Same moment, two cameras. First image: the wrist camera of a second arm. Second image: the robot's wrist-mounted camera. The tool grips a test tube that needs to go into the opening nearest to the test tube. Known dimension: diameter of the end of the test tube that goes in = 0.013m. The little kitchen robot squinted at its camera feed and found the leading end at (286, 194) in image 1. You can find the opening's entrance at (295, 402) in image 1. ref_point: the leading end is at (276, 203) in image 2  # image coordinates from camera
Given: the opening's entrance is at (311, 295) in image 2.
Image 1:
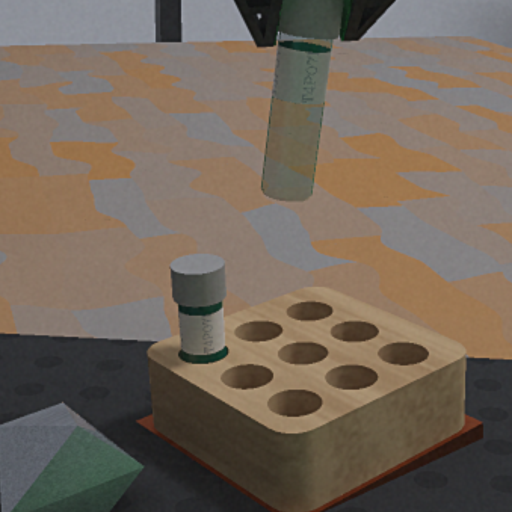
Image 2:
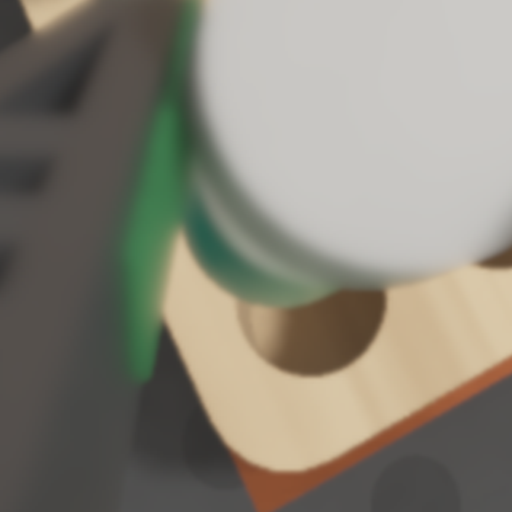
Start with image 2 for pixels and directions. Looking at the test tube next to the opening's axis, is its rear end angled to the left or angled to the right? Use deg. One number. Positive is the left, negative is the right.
-9
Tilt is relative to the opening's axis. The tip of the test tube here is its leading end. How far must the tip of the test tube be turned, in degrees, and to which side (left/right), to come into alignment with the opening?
9 degrees, right
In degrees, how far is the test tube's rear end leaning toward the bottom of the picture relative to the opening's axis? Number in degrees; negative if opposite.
1
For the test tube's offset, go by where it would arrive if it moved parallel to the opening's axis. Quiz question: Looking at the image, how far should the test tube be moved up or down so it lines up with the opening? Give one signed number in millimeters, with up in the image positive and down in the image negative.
-1.4 mm
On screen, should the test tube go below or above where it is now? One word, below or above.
below
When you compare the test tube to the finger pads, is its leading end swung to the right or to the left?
left
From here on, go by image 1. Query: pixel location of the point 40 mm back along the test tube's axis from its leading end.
(306, 35)
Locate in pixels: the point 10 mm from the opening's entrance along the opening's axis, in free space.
(293, 369)
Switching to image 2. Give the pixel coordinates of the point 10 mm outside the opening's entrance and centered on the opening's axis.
(307, 287)
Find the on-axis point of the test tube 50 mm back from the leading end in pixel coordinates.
(404, 59)
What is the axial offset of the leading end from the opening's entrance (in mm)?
58.8 mm
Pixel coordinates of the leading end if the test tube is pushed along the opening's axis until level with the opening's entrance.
(311, 280)
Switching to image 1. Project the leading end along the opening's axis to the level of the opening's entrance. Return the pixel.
(293, 400)
